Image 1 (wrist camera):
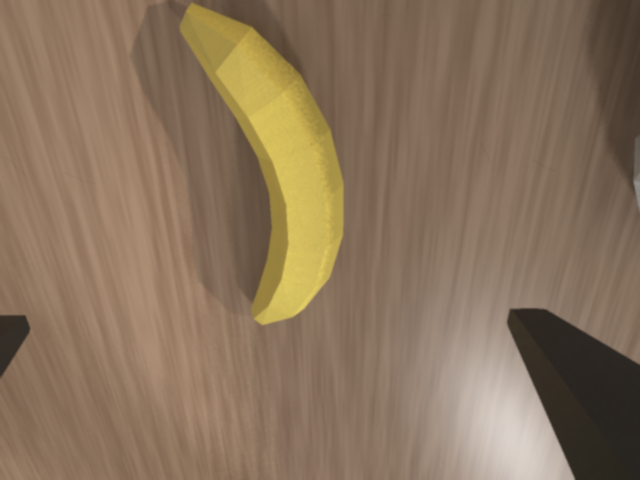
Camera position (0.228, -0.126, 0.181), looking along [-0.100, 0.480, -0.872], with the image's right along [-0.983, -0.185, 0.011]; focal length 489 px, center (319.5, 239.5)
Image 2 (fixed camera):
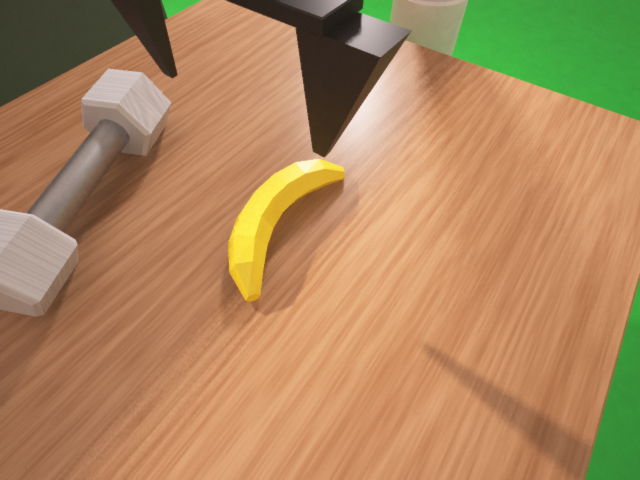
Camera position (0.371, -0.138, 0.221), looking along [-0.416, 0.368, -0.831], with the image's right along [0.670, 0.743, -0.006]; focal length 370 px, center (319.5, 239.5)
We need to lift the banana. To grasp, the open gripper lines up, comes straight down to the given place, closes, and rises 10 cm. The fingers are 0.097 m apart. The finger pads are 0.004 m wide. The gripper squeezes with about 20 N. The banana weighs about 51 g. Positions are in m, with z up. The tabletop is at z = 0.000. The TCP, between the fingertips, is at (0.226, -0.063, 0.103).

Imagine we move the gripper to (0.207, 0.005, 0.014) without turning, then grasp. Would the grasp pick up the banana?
No.

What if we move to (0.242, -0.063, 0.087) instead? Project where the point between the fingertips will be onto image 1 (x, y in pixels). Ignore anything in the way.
(205, 265)

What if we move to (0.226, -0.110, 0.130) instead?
(307, 137)
